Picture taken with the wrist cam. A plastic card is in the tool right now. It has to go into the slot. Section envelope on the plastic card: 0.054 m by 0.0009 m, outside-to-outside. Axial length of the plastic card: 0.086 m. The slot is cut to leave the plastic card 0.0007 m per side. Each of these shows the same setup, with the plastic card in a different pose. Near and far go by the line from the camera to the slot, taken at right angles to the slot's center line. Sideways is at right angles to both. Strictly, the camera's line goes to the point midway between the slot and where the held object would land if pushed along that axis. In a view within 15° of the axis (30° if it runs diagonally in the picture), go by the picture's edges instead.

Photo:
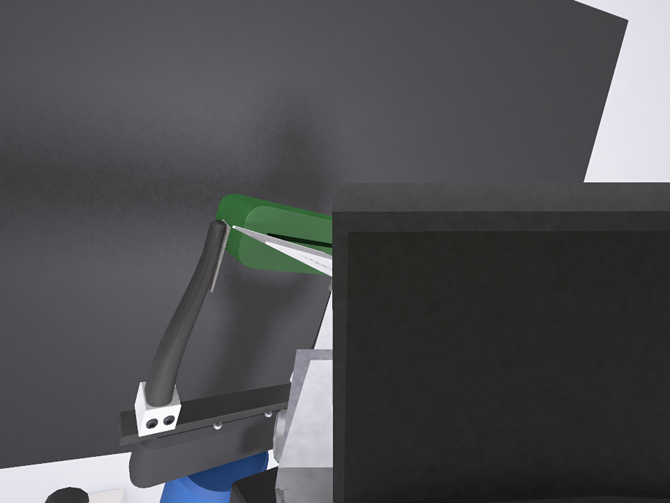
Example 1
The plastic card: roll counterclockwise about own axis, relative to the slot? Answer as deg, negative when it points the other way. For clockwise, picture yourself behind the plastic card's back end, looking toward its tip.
-7
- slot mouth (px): [315, 243]
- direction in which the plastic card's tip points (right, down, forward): [-0.68, -0.28, 0.68]

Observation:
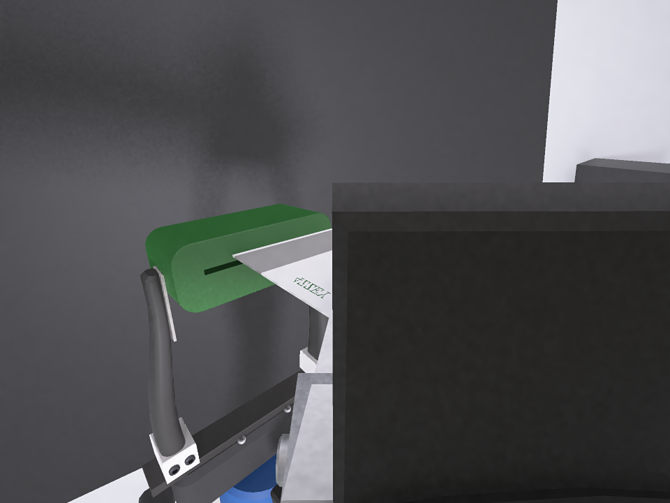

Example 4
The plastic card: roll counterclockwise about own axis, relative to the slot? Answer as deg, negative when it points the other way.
0

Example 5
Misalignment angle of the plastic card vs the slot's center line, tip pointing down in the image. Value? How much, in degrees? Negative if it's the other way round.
-2
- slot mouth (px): [264, 254]
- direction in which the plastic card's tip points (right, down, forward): [-0.65, -0.25, 0.72]

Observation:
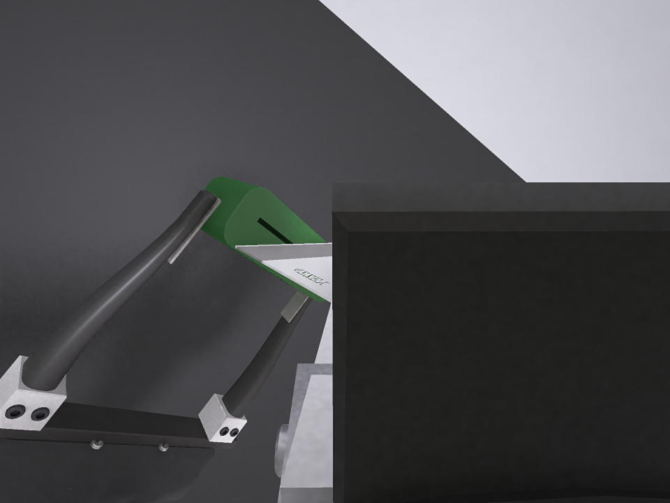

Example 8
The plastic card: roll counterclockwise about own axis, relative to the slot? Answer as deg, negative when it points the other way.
+33

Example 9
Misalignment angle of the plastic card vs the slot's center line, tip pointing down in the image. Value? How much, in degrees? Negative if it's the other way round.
+1
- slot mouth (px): [296, 249]
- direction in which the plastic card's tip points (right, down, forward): [-0.62, -0.23, 0.75]

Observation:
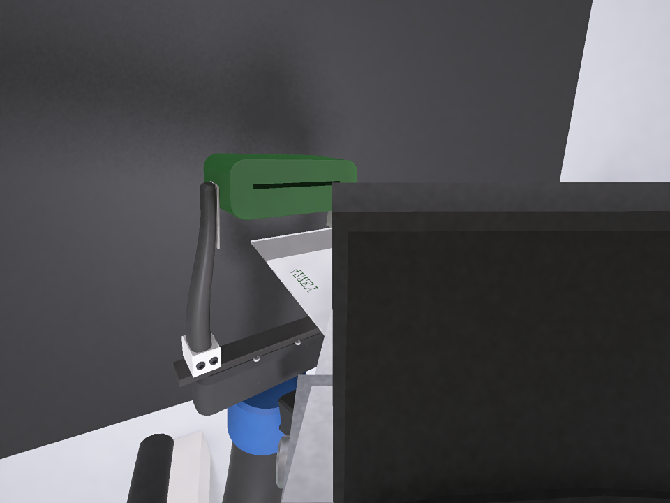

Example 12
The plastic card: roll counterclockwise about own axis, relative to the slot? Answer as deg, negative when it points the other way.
+5

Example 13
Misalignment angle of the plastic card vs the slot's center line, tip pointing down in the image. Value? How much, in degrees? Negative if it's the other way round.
-5
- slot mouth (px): [300, 184]
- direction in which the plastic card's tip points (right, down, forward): [-0.46, -0.34, 0.82]

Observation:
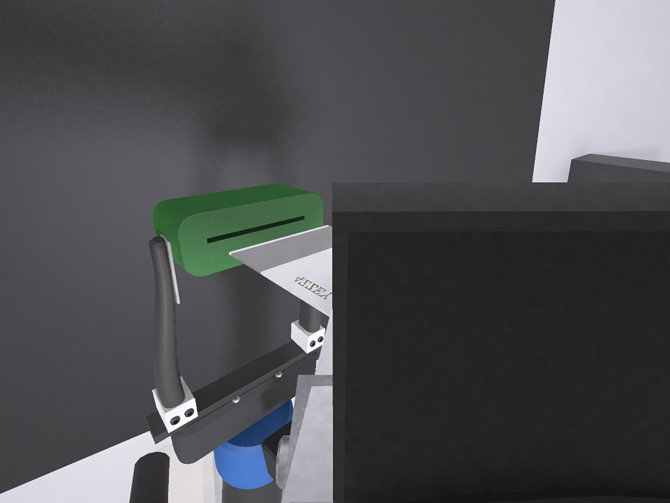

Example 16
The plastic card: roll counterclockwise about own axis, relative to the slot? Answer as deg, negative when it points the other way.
0

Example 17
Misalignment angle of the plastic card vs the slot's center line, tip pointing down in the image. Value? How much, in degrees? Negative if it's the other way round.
0
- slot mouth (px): [260, 228]
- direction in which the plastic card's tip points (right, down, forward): [-0.68, -0.28, 0.68]

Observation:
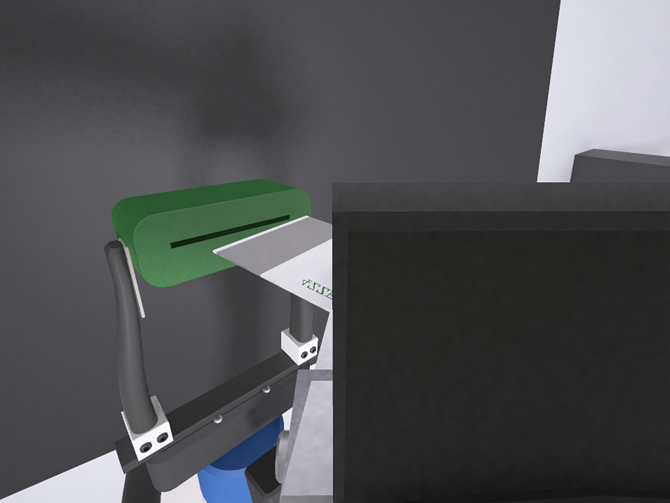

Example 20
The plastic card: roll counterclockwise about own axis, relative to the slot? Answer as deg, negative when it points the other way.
-1
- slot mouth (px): [237, 229]
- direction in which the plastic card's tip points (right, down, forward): [-0.81, -0.32, 0.49]

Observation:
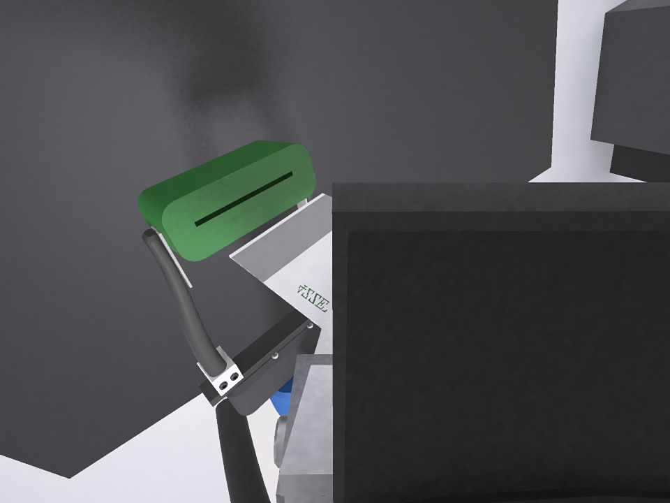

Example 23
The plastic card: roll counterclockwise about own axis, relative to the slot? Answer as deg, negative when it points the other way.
+3

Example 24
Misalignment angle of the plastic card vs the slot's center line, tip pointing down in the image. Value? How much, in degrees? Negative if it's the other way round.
-5
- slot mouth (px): [248, 196]
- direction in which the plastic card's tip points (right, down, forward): [-0.70, -0.38, 0.60]
